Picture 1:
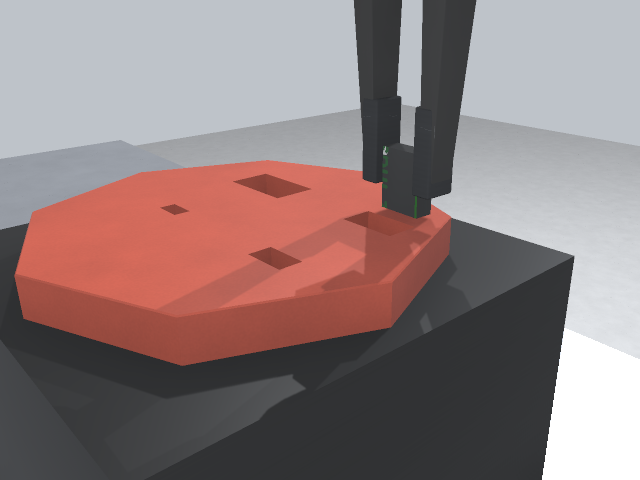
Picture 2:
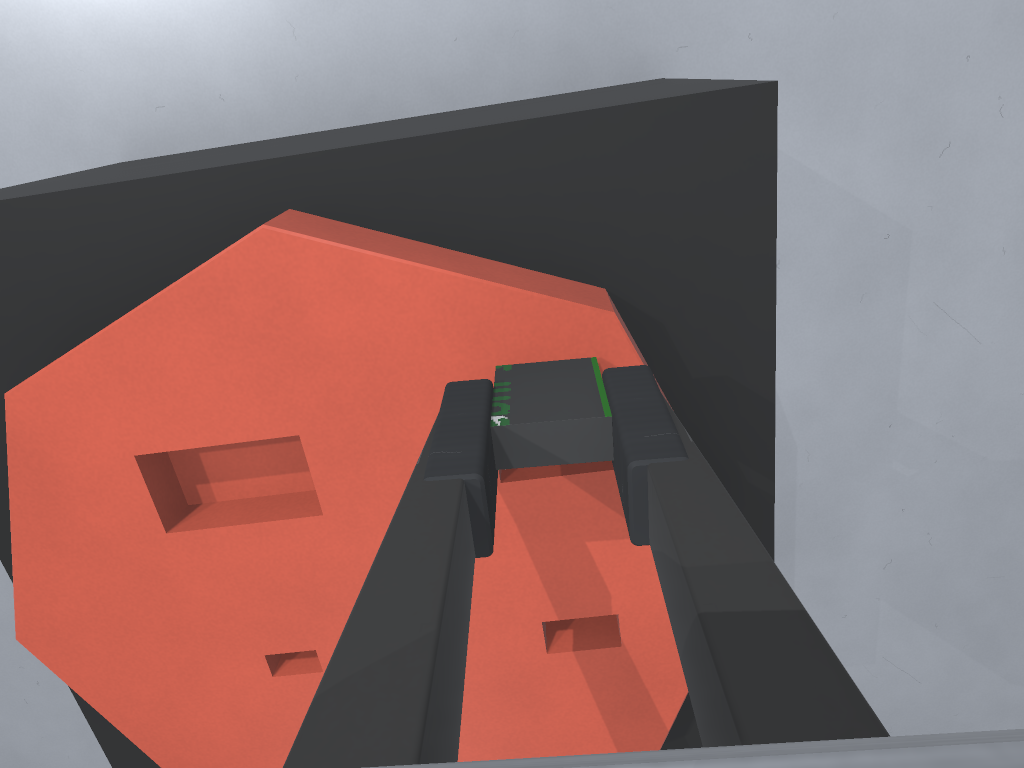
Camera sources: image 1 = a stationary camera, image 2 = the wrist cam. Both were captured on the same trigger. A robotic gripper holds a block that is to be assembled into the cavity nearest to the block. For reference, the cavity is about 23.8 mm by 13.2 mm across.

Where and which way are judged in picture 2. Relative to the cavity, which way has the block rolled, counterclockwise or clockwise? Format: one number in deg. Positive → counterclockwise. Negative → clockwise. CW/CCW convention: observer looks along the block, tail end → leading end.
-2

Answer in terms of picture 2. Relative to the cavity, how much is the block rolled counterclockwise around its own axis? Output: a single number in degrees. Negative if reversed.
-2

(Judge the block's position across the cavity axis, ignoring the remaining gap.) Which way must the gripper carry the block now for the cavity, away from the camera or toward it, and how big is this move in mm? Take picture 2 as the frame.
Away from the camera, 15 mm.

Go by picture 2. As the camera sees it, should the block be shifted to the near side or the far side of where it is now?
the far side
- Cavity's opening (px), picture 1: (378, 222)
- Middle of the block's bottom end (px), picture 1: (405, 210)
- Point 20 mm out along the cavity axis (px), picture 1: (379, 169)
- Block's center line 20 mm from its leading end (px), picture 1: (407, 158)
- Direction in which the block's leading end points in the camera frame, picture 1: [0.01, 0.93, 0.37]
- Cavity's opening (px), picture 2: (556, 446)
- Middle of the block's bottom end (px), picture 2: (547, 380)
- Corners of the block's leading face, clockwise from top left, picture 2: (495, 365), (596, 356), (598, 395), (500, 403)
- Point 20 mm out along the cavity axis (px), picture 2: (562, 505)
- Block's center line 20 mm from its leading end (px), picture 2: (551, 431)
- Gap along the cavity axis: 1 mm
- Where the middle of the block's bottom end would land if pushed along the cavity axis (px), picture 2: (547, 377)
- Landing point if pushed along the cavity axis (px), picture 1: (405, 213)

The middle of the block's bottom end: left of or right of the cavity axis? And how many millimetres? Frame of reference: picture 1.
Right, 10 mm

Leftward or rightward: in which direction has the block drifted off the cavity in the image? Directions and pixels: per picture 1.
Rightward
